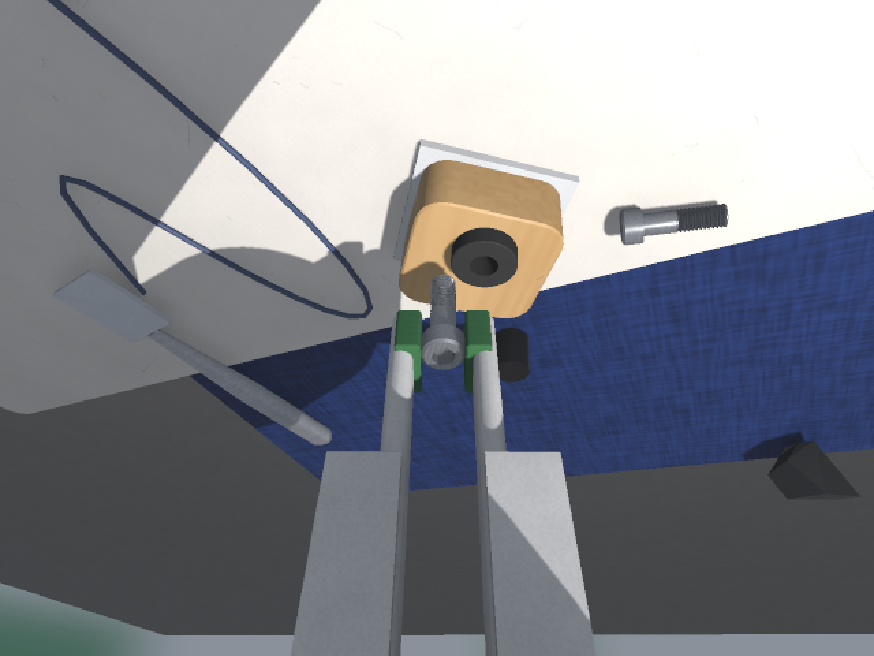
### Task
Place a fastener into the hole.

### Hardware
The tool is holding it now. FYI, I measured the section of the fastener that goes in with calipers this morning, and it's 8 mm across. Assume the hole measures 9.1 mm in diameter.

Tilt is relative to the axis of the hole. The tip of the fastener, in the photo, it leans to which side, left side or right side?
left
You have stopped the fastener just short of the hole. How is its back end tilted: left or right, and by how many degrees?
Right, 4°
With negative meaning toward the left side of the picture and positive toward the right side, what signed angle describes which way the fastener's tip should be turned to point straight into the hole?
+4°
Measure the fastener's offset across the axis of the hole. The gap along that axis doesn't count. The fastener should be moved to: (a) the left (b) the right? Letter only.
b
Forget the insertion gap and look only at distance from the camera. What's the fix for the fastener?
Move it toward the camera.
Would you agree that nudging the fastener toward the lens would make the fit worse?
No
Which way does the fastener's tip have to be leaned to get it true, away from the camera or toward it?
Toward
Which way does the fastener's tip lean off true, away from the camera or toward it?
Away
